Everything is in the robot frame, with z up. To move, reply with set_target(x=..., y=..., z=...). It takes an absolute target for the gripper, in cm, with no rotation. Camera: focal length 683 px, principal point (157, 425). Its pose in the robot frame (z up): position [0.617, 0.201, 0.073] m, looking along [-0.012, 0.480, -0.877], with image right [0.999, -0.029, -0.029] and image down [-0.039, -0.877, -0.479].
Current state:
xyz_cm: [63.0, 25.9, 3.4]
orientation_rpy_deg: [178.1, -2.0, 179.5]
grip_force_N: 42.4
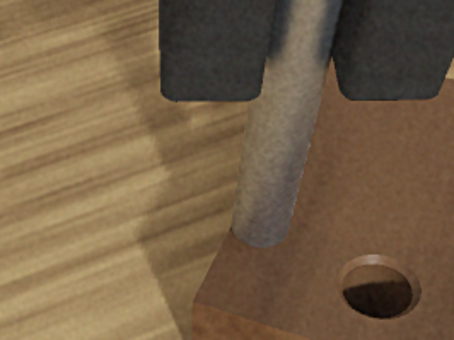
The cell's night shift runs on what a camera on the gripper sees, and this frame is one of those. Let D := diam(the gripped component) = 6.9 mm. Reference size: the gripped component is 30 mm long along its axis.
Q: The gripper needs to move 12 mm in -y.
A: set_target(x=63.0, y=24.7, z=3.4)

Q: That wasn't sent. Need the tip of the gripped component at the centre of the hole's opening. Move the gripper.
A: set_target(x=64.3, y=24.9, z=3.4)
